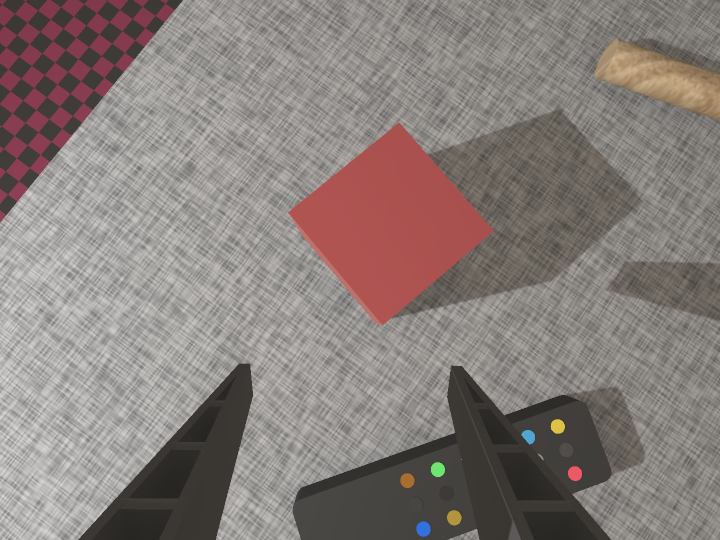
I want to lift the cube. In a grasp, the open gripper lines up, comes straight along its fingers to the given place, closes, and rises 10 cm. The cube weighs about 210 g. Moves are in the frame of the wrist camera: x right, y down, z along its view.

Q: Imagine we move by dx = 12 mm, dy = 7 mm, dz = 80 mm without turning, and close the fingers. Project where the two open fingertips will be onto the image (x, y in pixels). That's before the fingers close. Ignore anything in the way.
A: [316, 353] and [441, 354]

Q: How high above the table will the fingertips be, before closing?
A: 27 mm

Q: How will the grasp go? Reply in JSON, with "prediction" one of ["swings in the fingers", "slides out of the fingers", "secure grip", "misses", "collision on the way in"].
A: {"prediction": "misses"}

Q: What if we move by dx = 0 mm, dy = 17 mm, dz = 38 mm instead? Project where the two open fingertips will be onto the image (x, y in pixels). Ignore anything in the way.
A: [275, 401] and [429, 402]

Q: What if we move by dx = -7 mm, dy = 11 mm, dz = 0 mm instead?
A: [227, 415] and [425, 417]

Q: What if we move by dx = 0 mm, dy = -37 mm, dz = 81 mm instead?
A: [292, 262] and [415, 263]

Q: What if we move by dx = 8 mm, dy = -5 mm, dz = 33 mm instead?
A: [293, 345] and [452, 347]

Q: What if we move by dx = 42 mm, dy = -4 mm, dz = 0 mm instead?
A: [391, 365] and [587, 367]

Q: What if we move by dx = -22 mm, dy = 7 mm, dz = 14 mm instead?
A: [196, 389] and [375, 391]

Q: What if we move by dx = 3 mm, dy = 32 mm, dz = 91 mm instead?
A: [299, 398] and [418, 399]

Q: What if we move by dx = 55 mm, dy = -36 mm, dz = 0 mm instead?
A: [431, 259] and [627, 262]
